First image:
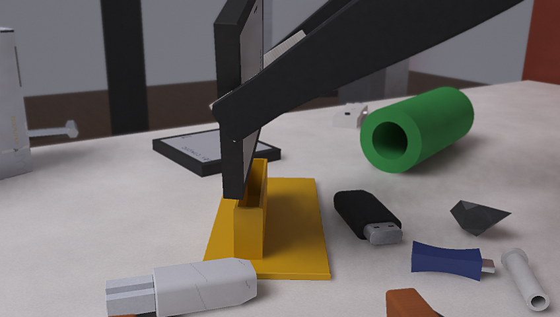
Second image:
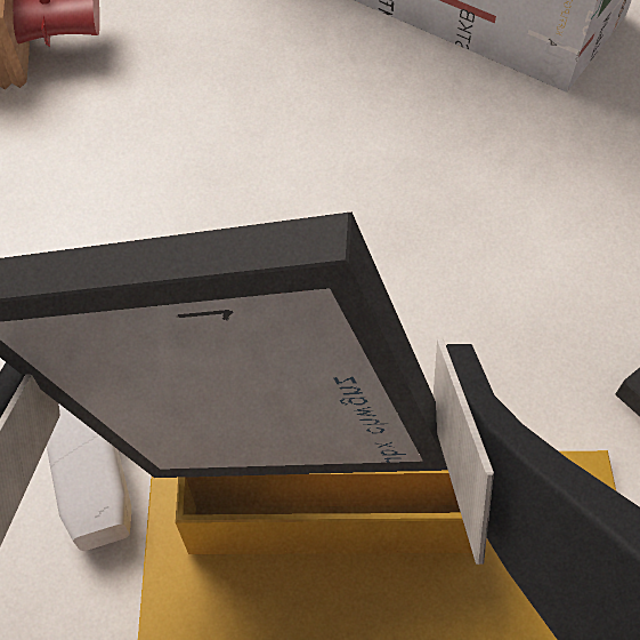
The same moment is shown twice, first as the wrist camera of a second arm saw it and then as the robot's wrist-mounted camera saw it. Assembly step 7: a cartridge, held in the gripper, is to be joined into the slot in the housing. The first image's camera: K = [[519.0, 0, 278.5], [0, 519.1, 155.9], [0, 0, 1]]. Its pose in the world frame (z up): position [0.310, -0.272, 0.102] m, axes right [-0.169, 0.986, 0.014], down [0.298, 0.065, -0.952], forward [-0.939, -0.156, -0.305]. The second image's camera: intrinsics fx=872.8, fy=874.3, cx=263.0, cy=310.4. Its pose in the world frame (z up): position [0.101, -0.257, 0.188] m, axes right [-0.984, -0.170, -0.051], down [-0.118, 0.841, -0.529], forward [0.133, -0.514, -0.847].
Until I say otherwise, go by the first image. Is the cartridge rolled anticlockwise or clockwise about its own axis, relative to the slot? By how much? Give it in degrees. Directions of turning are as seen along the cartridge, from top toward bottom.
6 degrees clockwise
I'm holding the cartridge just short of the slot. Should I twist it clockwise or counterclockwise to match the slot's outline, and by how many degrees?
Counterclockwise, 6 degrees.
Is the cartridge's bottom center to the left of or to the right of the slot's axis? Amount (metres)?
0.003 m left
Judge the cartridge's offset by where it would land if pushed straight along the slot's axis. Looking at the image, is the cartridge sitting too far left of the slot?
Yes
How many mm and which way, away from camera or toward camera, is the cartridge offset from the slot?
6 mm toward the camera.
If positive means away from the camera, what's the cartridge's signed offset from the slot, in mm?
-6 mm
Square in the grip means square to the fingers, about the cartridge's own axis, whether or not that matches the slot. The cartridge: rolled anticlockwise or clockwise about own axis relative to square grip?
Clockwise
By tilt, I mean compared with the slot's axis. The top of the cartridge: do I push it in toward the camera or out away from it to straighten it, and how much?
Out away from the camera, 17 degrees
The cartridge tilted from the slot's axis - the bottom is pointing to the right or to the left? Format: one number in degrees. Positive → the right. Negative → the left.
1
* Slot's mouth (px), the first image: [252, 180]
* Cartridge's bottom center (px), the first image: [245, 155]
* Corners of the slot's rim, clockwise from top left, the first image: [247, 159], [264, 159], [259, 207], [237, 206]
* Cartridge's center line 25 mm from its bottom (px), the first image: [244, 101]
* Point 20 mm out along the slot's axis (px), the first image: [252, 134]
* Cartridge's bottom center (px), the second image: [294, 456]
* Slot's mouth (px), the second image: [330, 493]
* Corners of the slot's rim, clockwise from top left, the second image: [185, 475], [476, 472], [481, 512], [182, 514]
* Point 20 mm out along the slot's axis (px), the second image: [332, 453]
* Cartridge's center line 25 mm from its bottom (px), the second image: [246, 400]
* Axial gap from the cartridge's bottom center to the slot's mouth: 0.013 m
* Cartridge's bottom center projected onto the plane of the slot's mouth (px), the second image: [296, 481]
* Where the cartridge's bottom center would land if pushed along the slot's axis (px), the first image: [245, 185]
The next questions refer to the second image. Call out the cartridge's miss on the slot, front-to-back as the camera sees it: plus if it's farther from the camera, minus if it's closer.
+2 mm
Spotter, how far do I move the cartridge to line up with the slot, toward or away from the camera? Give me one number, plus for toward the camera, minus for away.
+2 mm
